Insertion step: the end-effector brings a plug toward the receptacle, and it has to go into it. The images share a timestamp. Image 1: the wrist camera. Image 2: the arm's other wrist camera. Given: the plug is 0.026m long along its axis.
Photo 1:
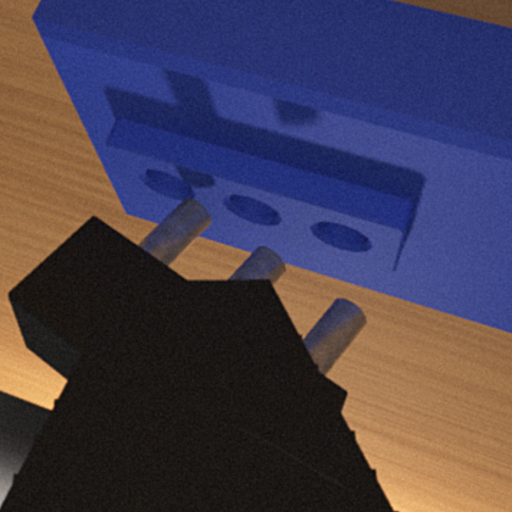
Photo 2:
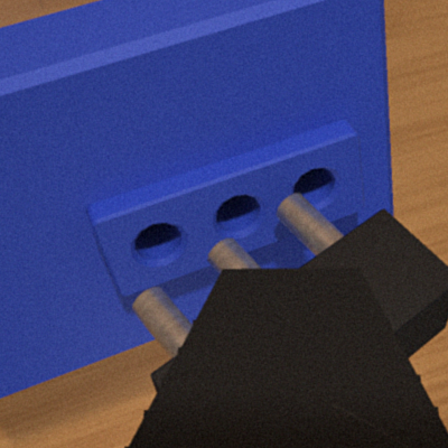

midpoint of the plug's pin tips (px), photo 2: (221, 250)
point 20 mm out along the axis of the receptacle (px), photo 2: (290, 311)
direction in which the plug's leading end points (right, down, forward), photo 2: [-0.65, -0.63, 0.43]
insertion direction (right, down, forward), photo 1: [0.35, -0.87, 0.34]
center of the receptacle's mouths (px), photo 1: (251, 210)
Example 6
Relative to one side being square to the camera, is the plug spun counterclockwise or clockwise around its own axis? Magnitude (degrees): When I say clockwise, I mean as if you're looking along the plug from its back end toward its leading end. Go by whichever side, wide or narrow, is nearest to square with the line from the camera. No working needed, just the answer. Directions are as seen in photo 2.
clockwise, 18°
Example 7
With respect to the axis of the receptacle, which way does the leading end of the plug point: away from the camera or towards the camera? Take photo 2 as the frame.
towards
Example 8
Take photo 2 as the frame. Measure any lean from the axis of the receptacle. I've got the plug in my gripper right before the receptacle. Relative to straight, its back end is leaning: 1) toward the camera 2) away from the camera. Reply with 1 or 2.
2
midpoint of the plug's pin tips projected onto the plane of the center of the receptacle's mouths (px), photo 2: (209, 225)
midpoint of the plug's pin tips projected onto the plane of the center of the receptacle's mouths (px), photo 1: (285, 221)
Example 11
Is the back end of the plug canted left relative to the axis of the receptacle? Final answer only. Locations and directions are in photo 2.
no
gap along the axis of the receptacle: 5.6 mm
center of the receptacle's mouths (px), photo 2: (239, 216)
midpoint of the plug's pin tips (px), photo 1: (270, 260)
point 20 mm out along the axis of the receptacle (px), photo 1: (197, 353)
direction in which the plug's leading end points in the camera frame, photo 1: [0.62, -0.63, 0.47]
